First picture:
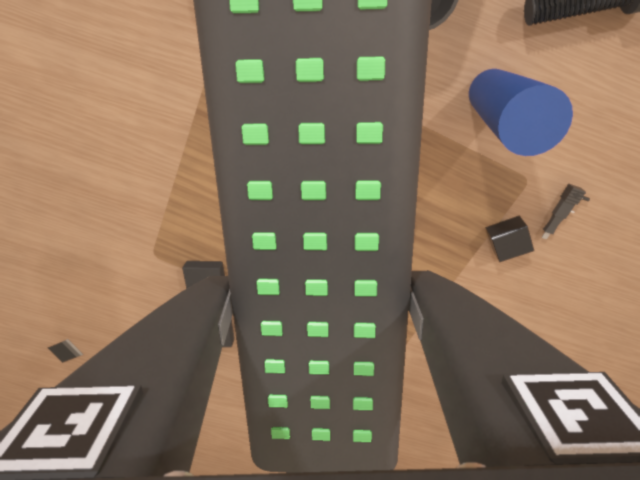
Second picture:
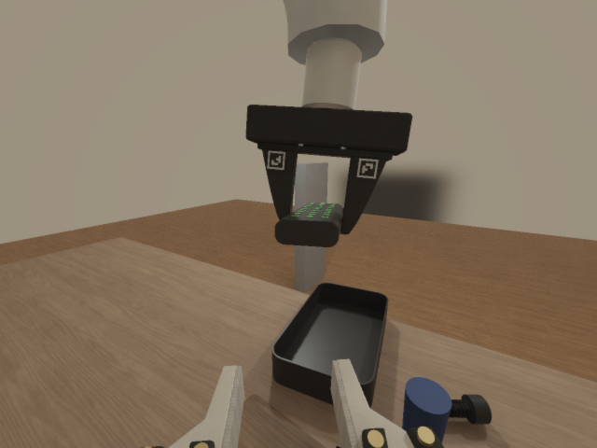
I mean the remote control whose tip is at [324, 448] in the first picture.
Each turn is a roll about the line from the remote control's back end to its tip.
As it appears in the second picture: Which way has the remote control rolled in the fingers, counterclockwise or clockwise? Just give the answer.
Counterclockwise

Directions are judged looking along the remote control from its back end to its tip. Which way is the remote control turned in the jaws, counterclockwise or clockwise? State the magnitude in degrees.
5° clockwise
